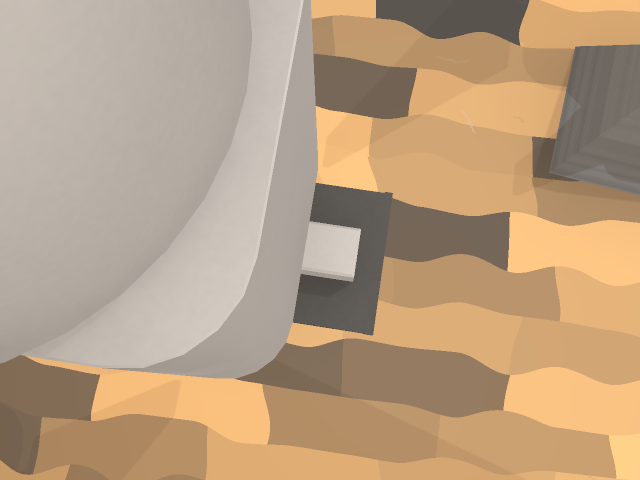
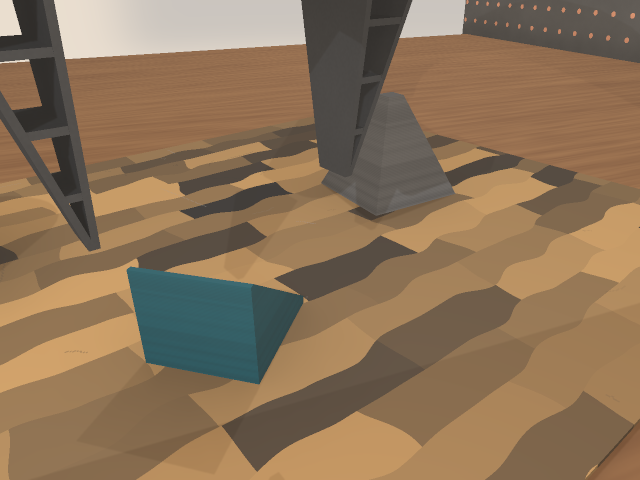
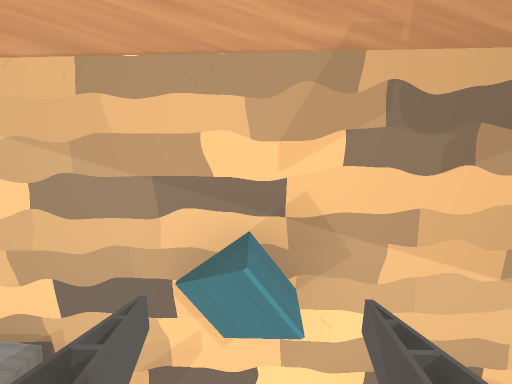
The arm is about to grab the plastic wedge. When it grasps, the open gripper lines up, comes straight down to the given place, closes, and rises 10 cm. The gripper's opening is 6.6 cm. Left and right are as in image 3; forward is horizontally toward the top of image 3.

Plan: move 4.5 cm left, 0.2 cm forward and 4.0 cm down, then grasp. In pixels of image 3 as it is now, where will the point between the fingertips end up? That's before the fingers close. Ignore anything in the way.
(149, 249)

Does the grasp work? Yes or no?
No
